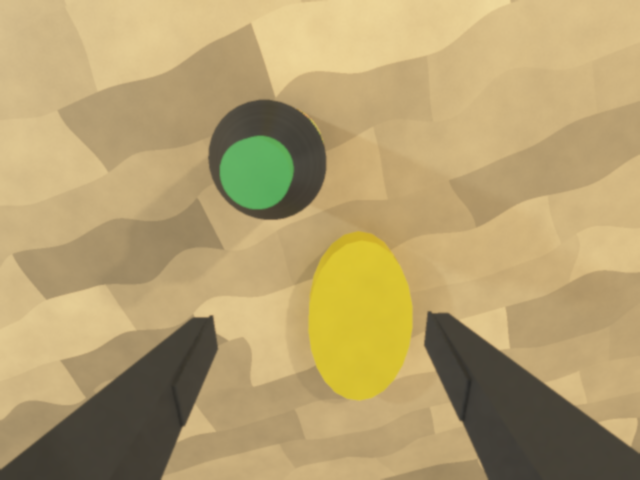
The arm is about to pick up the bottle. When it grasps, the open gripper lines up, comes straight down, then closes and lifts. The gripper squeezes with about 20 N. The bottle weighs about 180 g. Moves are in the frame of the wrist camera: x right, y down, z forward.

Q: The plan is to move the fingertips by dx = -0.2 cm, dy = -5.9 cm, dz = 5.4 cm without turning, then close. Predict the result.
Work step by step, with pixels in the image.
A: Open fingertips: (248, 171) and (384, 169)
Their height above the table: 9.6 cm
Way in: a finger hits the bottle at (238, 194).
Answer: A finger hits the bottle on the way in.

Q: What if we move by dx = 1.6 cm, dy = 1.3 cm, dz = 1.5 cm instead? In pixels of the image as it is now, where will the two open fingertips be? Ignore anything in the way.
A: (276, 356) and (457, 353)

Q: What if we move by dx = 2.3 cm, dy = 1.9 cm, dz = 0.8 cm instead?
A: (294, 384) and (488, 380)
